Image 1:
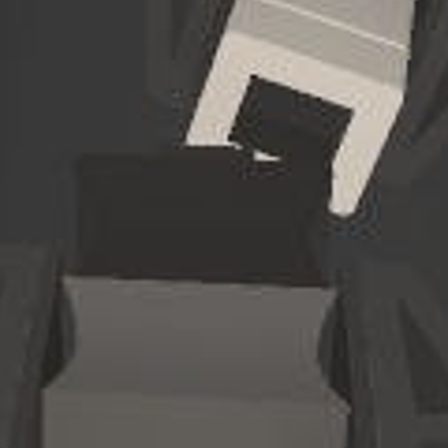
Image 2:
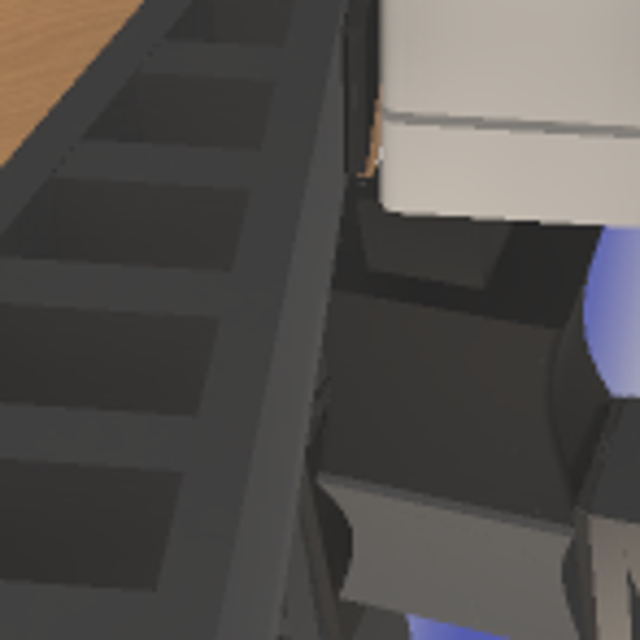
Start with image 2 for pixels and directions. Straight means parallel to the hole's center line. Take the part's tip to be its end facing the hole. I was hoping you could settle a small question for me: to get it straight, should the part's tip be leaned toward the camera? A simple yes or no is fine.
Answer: Yes
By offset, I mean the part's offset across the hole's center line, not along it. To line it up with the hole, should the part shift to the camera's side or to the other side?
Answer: the camera's side
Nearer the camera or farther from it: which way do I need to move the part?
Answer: Nearer the camera.
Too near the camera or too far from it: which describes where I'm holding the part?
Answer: Too far from it.
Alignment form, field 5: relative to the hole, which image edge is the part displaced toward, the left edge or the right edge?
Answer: Left edge
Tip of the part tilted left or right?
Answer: Left
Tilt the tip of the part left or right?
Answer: Right
